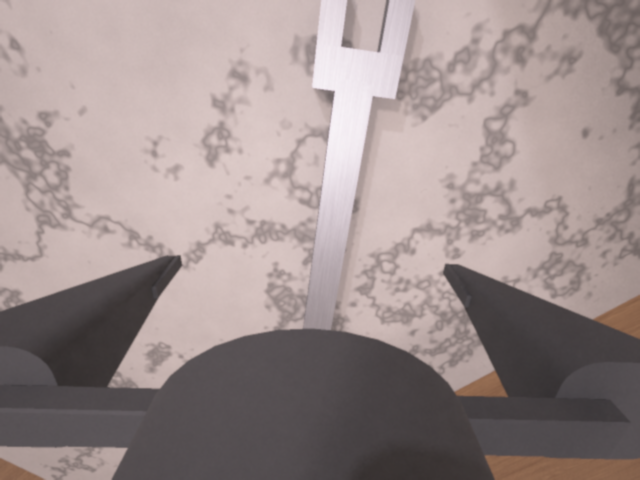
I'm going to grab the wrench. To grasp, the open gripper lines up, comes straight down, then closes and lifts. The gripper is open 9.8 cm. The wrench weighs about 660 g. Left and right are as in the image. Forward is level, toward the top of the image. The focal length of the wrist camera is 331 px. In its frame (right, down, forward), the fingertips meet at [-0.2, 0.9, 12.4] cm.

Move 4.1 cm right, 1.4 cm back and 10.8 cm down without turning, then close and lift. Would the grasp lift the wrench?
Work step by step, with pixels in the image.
Open fingertips: [304, 201] and [446, 206]
Their height above the table: 0.5 cm
Way in: clear.
The fingers overlap it by 0.8 cm from their tips.
Width at the pads: 2.1 cm
Once gripped, the pads press on it head-on.
Weight: about 660 g
Center of mass: [335, 202], 0.2 cm horizontally from the middle of where it's gripped
The pads can hold that.
Answer: Yes.

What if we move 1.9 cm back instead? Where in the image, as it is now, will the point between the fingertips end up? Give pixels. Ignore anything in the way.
[314, 306]

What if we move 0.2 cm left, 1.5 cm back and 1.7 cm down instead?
[310, 274]

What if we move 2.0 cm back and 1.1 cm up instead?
[313, 326]
